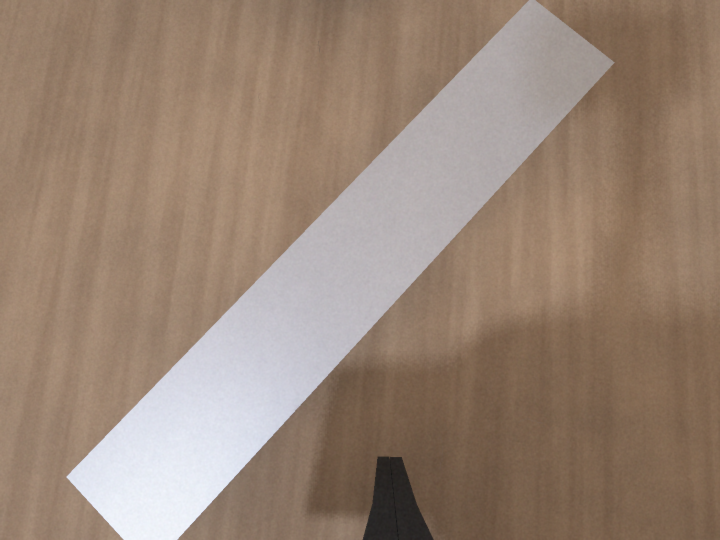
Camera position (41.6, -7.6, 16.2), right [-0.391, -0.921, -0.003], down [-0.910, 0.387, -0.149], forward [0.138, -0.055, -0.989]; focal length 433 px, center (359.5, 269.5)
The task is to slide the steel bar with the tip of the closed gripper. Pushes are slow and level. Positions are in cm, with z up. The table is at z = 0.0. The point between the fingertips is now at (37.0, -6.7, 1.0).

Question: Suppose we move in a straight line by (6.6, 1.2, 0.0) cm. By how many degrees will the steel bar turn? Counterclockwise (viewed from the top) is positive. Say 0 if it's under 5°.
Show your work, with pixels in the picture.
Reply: The push goes from (388, 475) to (282, 307).
In the picture, it goes mostly up.
The center of mass is at (359, 260).
The push's line passes left of the center of mass.
Pushing up, left of the center of mass, turns it clockwise.
Answer: -16

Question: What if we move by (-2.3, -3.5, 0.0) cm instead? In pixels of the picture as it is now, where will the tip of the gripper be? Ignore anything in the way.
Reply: (513, 499)
